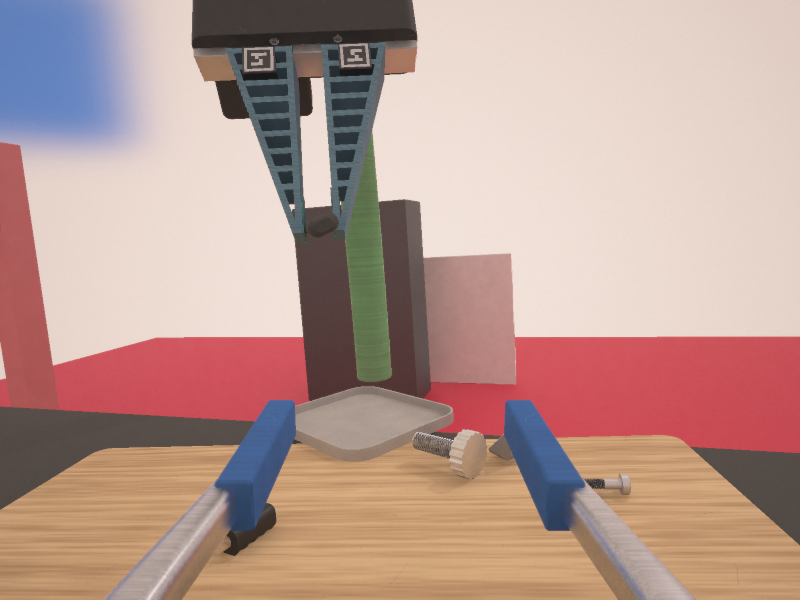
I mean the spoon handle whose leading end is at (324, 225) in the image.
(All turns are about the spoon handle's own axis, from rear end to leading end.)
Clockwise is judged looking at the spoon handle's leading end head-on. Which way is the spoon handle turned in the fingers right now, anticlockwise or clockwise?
anticlockwise

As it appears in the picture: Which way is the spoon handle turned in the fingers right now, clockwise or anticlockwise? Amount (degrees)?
anticlockwise, 22°

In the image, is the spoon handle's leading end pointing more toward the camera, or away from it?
toward

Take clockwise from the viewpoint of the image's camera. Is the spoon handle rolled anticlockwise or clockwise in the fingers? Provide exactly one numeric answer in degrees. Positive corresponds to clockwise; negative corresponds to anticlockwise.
-22

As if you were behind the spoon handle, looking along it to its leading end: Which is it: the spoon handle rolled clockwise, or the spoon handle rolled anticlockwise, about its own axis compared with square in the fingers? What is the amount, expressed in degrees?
clockwise, 22°
